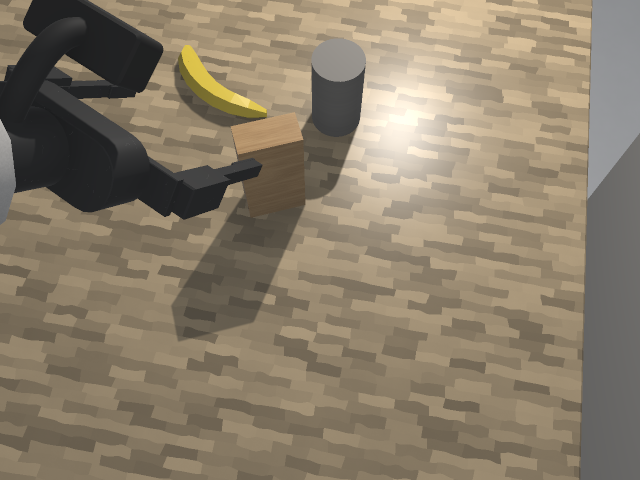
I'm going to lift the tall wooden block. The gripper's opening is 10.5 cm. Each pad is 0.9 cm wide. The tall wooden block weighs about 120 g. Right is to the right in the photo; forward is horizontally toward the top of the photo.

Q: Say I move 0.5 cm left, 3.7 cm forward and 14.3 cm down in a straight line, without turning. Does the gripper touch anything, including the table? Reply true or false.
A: false
